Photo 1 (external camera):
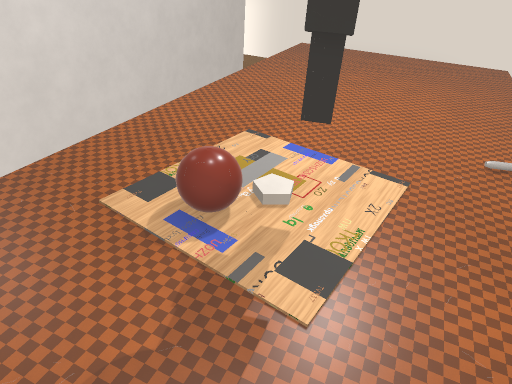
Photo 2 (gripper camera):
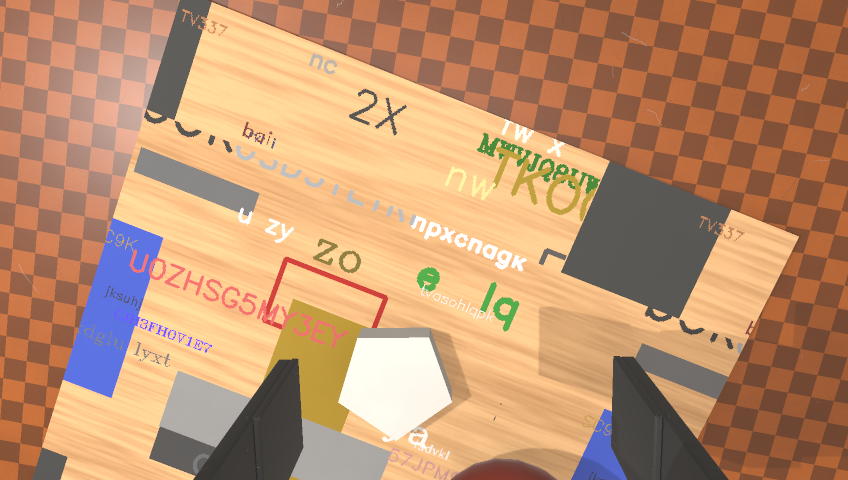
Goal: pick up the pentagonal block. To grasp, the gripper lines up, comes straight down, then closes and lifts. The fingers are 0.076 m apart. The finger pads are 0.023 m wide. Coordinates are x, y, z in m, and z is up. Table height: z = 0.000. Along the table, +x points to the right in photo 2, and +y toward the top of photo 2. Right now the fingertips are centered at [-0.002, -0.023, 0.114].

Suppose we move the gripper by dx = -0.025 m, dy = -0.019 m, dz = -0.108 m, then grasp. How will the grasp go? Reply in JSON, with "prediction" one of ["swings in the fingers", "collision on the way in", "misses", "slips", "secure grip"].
{"prediction": "secure grip"}

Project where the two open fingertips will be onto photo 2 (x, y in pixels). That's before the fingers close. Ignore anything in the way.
[299, 339] and [485, 337]

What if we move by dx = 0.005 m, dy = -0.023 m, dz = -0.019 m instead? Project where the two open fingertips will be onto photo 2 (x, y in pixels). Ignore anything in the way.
[335, 453] and [610, 452]

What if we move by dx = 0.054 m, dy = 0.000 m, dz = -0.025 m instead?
[512, 369] and [788, 367]

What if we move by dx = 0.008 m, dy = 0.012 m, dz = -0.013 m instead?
[342, 339] and [635, 336]

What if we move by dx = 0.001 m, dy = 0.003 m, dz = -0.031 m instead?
[327, 350] and [589, 347]

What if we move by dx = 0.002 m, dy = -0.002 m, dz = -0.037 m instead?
[336, 359] and [590, 357]

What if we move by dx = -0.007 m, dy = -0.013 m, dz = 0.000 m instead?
[274, 451] and [580, 450]

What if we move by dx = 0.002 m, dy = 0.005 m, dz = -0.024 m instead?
[326, 352] and [598, 349]

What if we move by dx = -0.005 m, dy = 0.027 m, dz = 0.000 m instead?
[278, 298] and [597, 294]
